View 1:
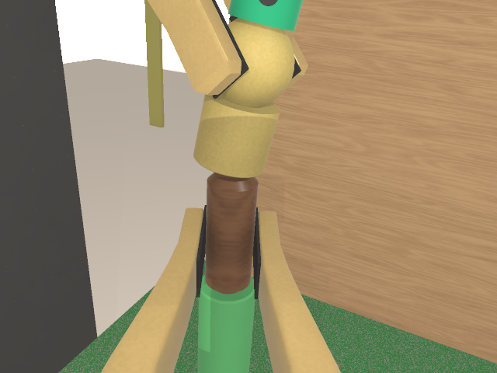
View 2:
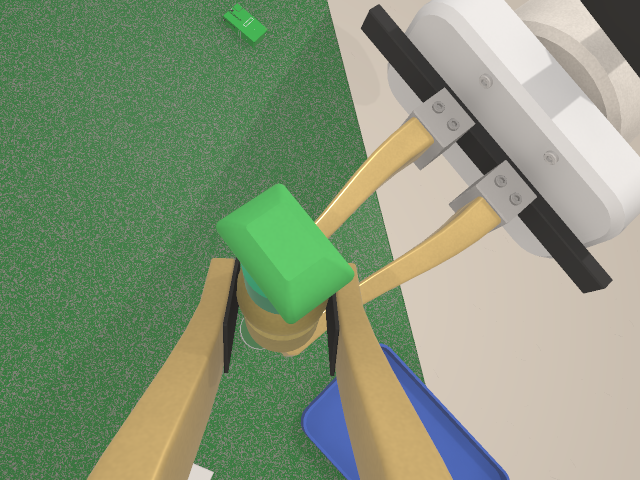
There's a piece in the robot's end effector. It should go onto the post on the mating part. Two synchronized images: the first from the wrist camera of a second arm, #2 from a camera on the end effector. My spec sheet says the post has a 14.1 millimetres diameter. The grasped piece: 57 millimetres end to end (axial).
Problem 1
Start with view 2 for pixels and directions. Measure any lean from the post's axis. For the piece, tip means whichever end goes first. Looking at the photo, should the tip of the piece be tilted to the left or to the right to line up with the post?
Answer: To the left.

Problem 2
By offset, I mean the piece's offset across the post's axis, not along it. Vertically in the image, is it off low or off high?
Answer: Low

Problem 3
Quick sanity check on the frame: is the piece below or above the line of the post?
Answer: Below

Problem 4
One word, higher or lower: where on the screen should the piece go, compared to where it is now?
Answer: higher

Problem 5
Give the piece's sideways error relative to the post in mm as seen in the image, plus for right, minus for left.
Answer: -0.7 mm

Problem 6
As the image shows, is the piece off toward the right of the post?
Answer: No

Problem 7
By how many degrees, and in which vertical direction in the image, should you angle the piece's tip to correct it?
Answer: 8° up

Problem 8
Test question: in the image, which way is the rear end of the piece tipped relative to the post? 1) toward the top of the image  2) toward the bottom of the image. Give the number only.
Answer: 1

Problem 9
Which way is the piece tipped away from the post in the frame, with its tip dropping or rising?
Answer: dropping
